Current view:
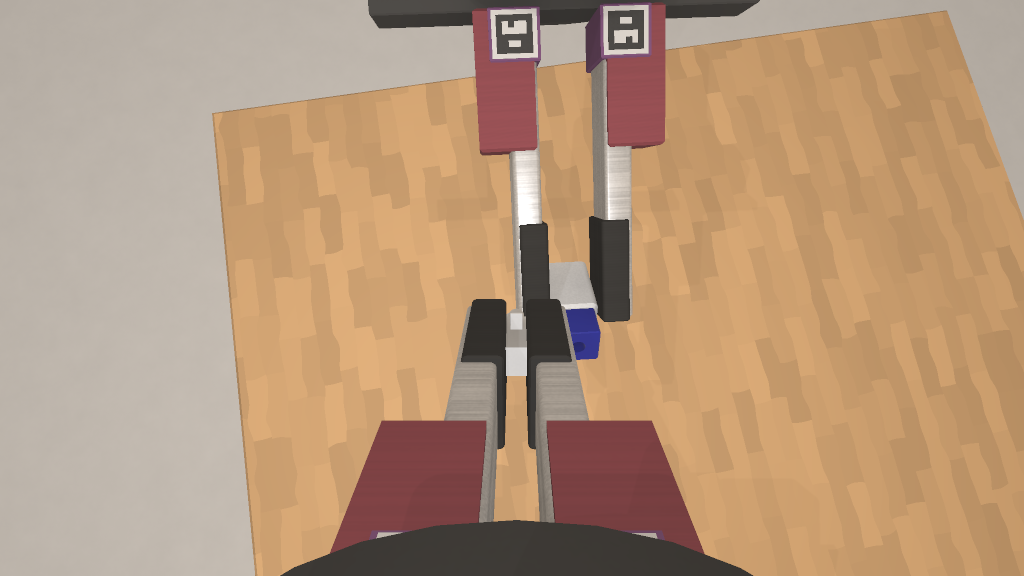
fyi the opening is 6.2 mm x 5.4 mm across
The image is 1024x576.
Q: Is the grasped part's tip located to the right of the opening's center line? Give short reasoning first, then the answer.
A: Tip at [516, 314], opening at [578, 347]
Gap along the axis ≈ 7.2 mm
Pushed straight in, it lands at [514, 299]
Its miss has a component of 54.3 px left
Scale that way ≈ 2.86 px/mm
Offset = 54.3 / 2.86 = 19.0 mm
Answer: No

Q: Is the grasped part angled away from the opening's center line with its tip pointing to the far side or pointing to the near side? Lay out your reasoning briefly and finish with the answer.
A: Tip at [516, 314]
30 mm back along its center line: [516, 356]
If it were straight, that would be at [524, 384]
The difference has a component of 24.1 px to the near side
At about 2.43 px/mm, that's 24.1 / 2.43 = 9.9 mm
Its rear end leans asin(9.9 / 30) = 19° that way, so its tip points to the far side
Answer: Far side

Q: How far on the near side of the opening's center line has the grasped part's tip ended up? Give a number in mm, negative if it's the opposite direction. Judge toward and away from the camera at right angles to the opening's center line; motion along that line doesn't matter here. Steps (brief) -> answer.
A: Tip at [516, 314], opening at [578, 347]
Gap along the axis ≈ 7.2 mm
Pushed straight in, it lands at [514, 299]
Its miss has a component of 57.0 px to the near side
Scale that way ≈ 2.08 px/mm
Offset = 57.0 / 2.08 = 27.4 mm
Answer: 27.4

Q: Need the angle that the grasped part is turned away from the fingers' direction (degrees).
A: 0

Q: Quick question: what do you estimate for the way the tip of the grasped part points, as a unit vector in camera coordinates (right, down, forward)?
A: [0.01, -0.35, 0.94]
